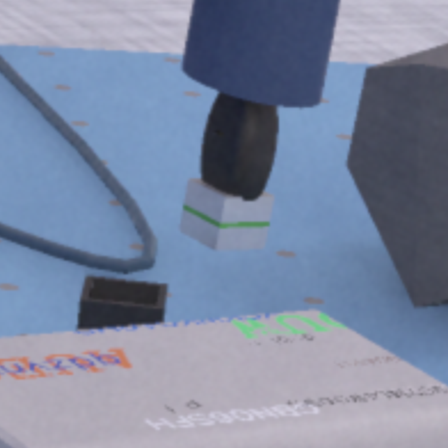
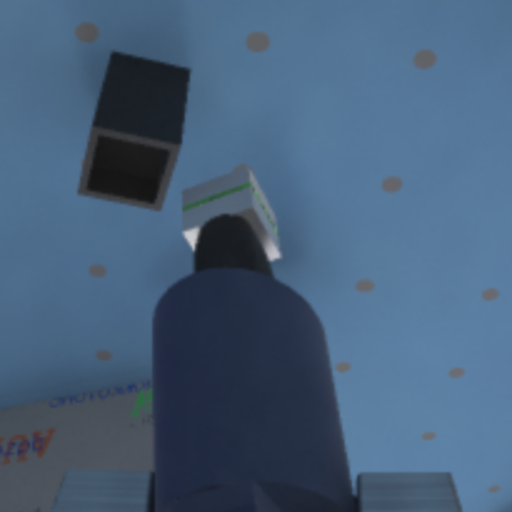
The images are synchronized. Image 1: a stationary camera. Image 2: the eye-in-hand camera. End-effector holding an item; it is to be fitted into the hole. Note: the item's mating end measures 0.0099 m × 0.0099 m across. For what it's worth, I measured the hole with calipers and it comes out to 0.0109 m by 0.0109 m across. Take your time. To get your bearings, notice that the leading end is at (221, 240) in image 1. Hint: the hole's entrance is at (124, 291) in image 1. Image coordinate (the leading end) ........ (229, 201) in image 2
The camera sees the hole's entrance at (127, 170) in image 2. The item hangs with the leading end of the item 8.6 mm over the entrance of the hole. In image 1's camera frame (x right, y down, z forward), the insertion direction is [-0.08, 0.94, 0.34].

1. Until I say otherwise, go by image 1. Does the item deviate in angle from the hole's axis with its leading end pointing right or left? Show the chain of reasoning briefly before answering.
Leading end at (221, 240)
30 mm back along its center line: (255, 60)
If it were straight, that would be at (241, 59)
The difference has a component of 14.0 px right
At about 6.36 px/mm, that's 14.0 / 6.36 = 2.2 mm
Its rear end leans asin(2.2 / 30) = 4° that way, so its leading end points left
Final answer: left
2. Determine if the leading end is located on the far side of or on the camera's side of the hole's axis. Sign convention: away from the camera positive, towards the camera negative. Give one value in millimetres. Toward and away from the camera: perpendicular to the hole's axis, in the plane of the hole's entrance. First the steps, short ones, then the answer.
Image 1: leading end at (221, 240), hole at (124, 291)
Image 2: leading end at (229, 201), hole at (127, 170)
Let g be the gap along the axis, d the offset away from image 1's camera, and s the offset to the right in image 1
s ≈ 14.6 mm
In image 1 it looks 9.7 mm out along the axis: 0.95 g + 0.3 d = 9.7
In image 2 it looks 1.9 mm out along the axis: 0.63 g - 0.77 d + 0.03 s = 1.9
Solving: g = 8.6 mm, d = 5.1 mm
Final answer: 5.1
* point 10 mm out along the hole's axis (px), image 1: (130, 232)
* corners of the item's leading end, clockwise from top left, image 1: (180, 232), (227, 230), (262, 249), (215, 250)
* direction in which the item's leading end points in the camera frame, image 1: [-0.15, 0.94, 0.32]
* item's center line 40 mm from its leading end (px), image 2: (251, 440)
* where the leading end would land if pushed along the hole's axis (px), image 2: (230, 164)
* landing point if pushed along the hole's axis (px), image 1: (215, 291)
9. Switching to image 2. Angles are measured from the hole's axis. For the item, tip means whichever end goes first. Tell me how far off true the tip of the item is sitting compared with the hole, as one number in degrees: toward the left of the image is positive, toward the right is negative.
4°
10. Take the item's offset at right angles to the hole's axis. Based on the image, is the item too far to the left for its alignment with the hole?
No
